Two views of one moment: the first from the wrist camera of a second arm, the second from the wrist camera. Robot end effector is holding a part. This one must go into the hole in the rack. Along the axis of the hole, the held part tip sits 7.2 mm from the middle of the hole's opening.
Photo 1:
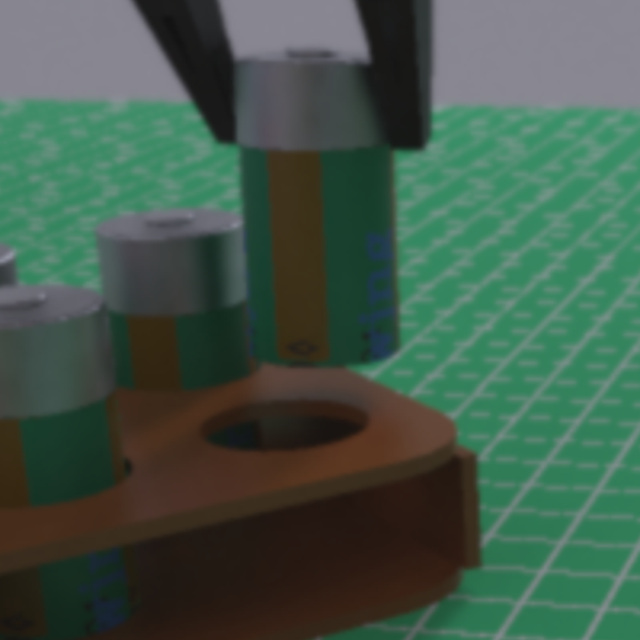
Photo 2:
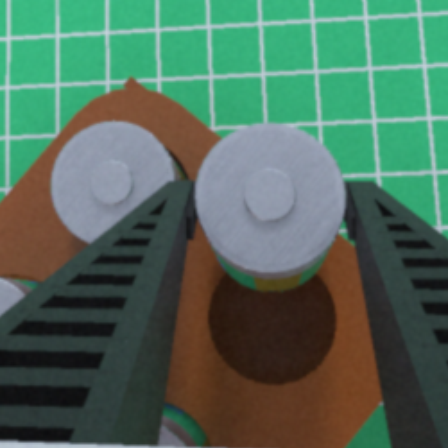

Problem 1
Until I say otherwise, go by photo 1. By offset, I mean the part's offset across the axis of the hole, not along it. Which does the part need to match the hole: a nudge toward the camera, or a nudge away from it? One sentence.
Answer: It needs a nudge toward the camera.

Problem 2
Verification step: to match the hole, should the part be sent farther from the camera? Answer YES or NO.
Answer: NO

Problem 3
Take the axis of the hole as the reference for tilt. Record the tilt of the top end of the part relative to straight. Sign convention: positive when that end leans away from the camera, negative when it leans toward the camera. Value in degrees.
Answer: 2°

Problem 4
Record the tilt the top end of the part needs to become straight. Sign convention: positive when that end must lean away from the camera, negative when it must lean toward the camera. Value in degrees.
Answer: -2°

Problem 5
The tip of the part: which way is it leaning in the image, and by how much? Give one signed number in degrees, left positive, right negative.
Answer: 2°

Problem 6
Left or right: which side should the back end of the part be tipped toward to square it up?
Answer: Left
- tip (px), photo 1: [325, 352]
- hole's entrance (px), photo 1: [284, 424]
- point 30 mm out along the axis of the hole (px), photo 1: [269, 245]
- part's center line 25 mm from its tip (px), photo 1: [319, 207]
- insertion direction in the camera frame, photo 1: [0.02, 0.93, 0.36]
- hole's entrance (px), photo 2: [271, 318]
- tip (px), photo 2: [270, 231]
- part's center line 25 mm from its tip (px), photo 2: [269, 215]
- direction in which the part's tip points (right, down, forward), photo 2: [0.13, 0.28, 0.95]
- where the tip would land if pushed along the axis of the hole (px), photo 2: [270, 233]
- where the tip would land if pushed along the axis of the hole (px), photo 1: [328, 392]

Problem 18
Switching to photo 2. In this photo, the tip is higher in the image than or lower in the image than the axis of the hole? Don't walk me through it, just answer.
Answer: higher
